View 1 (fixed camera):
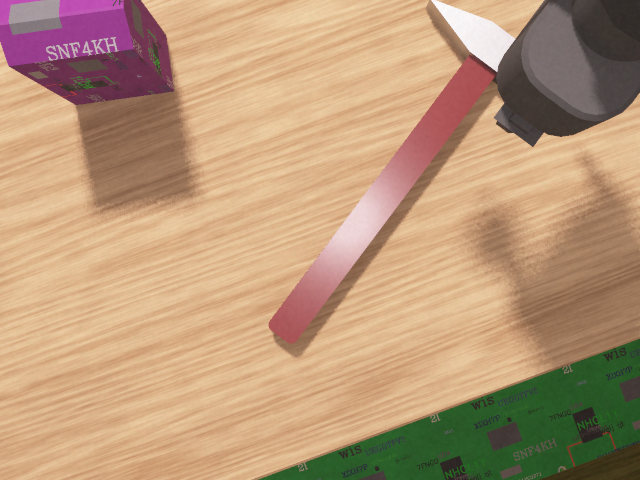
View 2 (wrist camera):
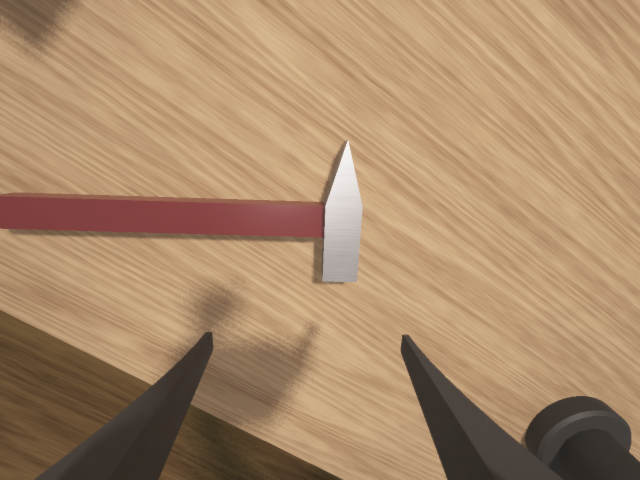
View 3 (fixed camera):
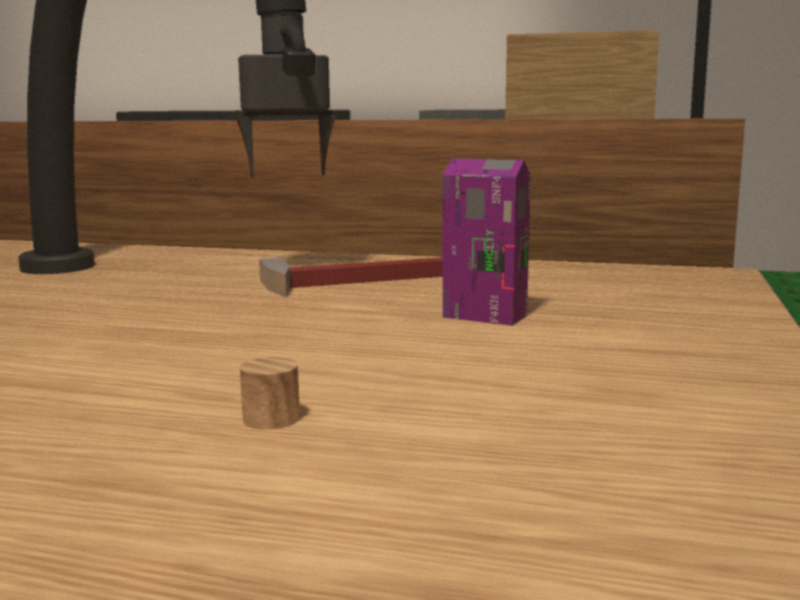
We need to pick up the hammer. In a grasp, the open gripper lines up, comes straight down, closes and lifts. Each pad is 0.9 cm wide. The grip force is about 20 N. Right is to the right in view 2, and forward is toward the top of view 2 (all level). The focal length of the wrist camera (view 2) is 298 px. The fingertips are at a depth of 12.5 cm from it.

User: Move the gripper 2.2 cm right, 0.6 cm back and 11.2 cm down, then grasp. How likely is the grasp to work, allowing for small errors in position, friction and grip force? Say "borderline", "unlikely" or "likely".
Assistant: likely
